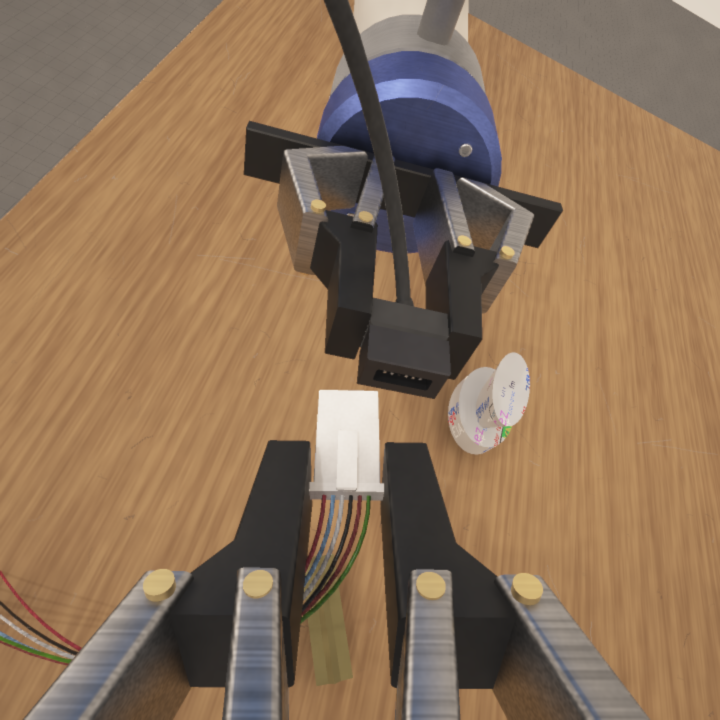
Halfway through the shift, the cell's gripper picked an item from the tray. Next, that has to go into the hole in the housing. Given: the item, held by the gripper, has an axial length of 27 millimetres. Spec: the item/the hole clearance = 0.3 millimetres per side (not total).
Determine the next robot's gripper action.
Tilt the item's rear end 4 degrees left, pivoting on its leading end. Roll it 12 degrees clockwise, as seen from its rear end. Shift the item 14 mm right and 2 mm to the far side. Then slide it straight in.
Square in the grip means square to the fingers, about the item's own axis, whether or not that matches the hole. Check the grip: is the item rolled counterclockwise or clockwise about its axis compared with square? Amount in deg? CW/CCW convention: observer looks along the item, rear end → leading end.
0 degrees
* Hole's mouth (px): [402, 380]
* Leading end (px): [348, 394]
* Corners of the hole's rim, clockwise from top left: [377, 369], [433, 380], [426, 390], [372, 380]
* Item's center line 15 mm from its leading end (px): [347, 446]
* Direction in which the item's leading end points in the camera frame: [0.00, -0.79, 0.61]
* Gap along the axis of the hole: 7 mm
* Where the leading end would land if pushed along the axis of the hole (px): [350, 372]
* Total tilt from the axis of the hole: 4 degrees
